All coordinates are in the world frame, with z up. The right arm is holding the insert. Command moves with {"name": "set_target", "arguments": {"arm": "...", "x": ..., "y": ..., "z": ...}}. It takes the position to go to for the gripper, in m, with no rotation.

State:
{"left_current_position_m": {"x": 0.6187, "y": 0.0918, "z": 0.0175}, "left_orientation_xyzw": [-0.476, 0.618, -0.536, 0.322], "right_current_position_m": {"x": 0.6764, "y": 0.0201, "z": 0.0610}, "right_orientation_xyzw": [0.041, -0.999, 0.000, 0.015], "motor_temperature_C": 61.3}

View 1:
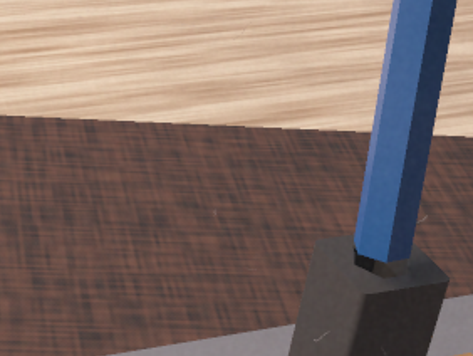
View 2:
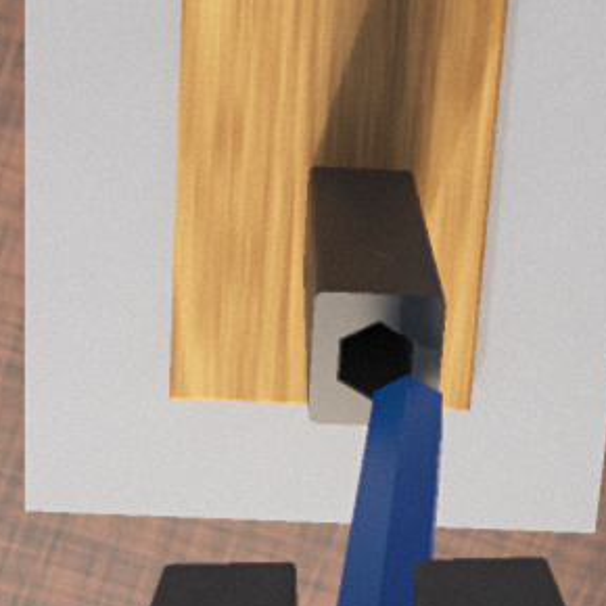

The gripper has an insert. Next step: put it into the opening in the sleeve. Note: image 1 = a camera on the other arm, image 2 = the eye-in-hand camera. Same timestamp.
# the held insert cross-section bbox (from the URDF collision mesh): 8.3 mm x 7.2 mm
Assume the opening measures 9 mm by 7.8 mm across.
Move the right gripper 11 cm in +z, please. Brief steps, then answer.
Now at {"x": 0.6764, "y": 0.0201, "z": 0.0610}
Move by {"x": 0.0000, "y": 0.0000, "z": 0.1100}
x: 0.6764 + 0.0000 = 0.6764
y: 0.0201 + 0.0000 = 0.0201
z: 0.0610 + 0.1100 = 0.1710
So: {"name": "set_target", "arguments": {"arm": "right", "x": 0.6764, "y": 0.0201, "z": 0.1710}}
